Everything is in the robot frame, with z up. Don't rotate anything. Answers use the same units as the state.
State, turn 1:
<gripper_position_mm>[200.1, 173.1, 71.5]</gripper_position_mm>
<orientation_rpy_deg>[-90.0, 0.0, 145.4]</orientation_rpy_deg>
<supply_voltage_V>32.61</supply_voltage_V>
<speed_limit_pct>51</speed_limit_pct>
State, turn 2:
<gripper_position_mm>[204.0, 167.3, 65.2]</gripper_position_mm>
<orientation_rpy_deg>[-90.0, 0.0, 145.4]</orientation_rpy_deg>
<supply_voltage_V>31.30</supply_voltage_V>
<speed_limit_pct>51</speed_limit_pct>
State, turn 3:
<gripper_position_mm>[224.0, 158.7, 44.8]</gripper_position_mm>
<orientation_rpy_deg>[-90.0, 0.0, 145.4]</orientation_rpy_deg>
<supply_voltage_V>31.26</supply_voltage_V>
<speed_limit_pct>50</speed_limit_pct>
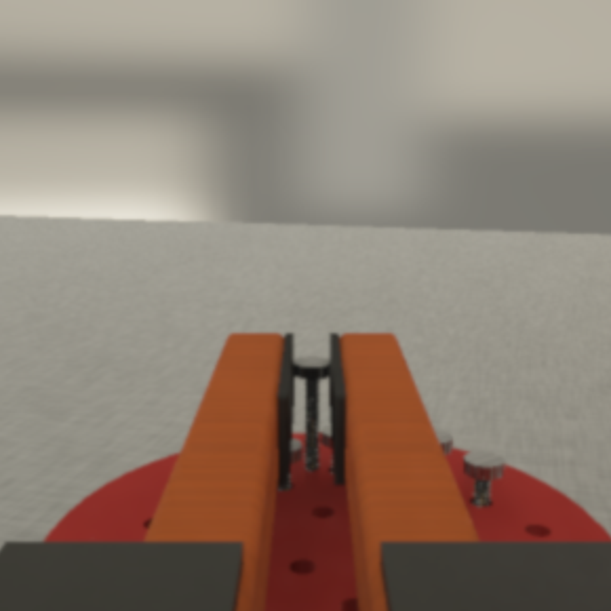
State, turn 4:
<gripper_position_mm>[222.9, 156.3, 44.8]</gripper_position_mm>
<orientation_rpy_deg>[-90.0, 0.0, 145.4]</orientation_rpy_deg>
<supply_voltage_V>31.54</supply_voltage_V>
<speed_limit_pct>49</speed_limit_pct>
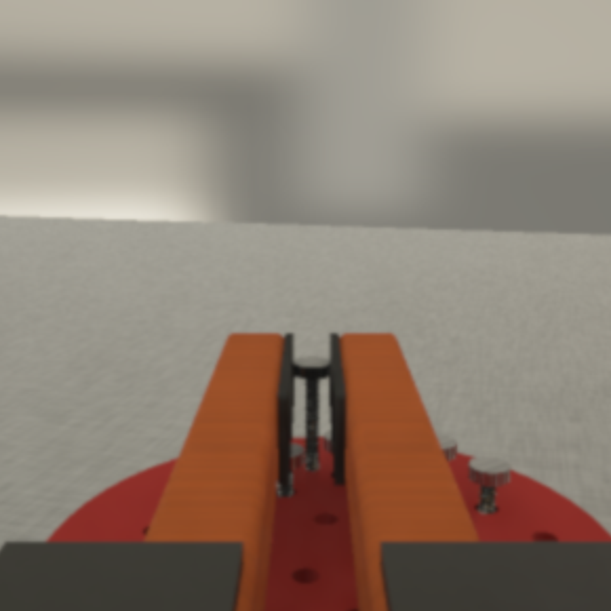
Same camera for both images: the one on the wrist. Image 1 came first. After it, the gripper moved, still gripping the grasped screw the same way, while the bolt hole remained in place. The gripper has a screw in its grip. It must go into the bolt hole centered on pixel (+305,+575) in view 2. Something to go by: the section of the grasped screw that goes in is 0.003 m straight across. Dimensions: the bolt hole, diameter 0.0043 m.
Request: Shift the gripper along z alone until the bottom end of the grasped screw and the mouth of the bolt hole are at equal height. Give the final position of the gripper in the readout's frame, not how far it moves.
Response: [222.9, 156.3, 43.8]
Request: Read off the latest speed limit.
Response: 49%
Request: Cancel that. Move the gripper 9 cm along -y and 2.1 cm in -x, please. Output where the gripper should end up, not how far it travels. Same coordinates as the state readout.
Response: [201.9, 66.3, 44.8]
